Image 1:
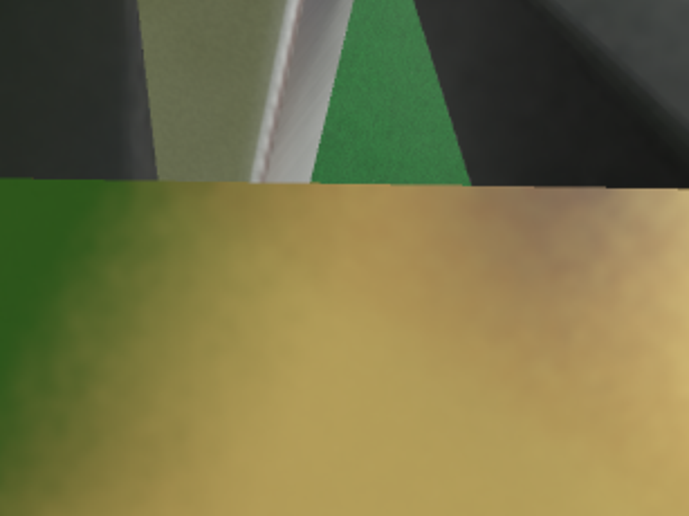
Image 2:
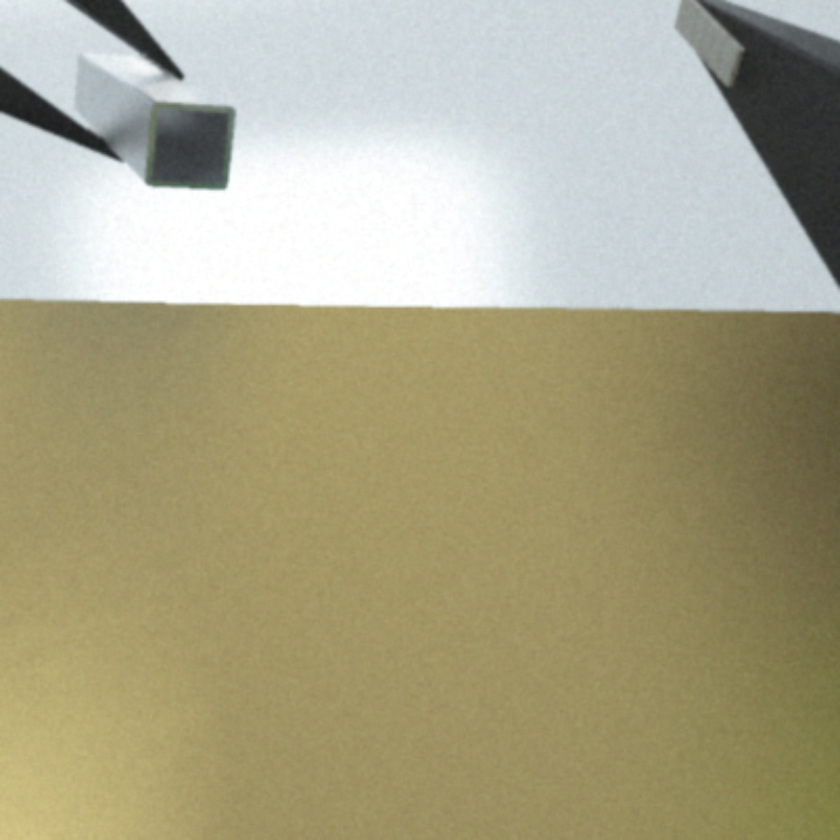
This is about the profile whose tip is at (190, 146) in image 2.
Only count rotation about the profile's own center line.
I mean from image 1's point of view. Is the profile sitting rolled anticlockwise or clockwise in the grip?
clockwise

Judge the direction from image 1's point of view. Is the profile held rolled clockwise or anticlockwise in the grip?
clockwise

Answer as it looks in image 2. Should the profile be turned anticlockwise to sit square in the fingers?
no
